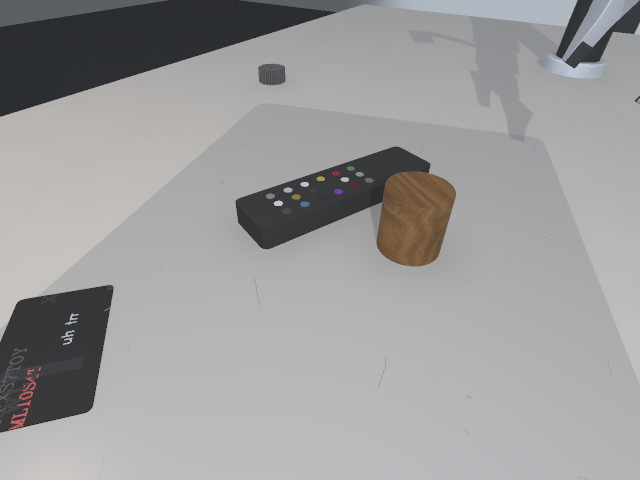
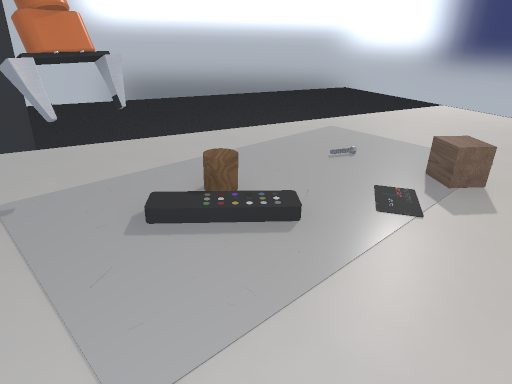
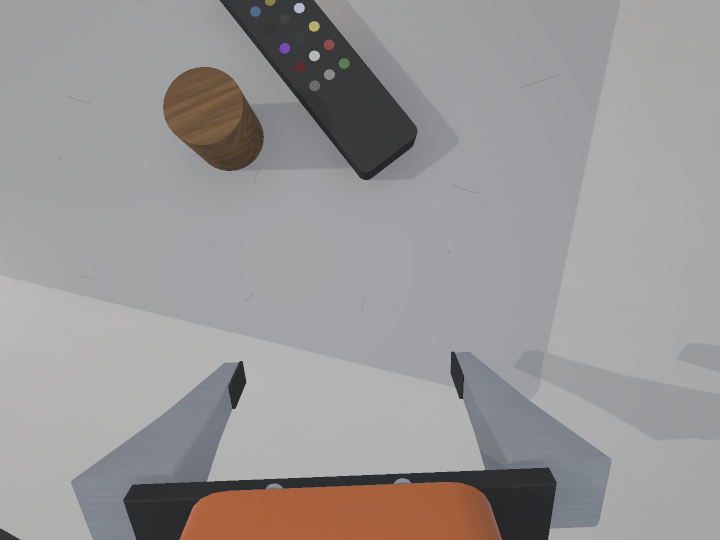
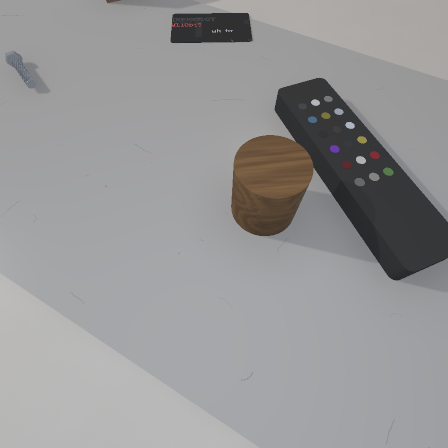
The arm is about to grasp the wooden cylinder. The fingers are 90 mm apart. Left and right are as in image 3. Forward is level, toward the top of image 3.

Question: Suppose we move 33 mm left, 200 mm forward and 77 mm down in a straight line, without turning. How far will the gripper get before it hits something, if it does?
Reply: About 133 mm
